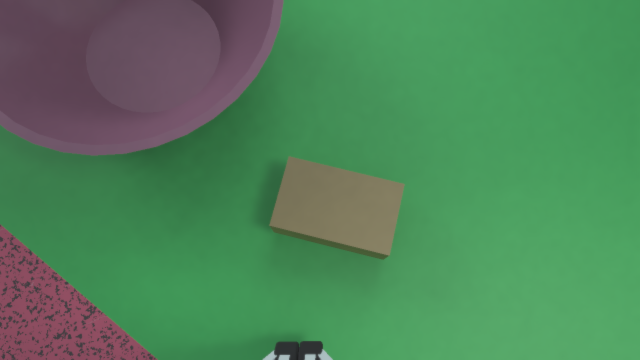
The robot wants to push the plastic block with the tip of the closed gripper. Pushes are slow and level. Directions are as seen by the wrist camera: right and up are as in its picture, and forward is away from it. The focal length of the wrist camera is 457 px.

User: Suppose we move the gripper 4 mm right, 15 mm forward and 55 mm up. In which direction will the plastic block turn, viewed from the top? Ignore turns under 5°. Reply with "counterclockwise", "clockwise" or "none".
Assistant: clockwise

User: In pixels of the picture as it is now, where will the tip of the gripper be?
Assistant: (311, 195)

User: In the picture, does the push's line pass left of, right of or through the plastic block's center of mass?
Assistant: Left of it
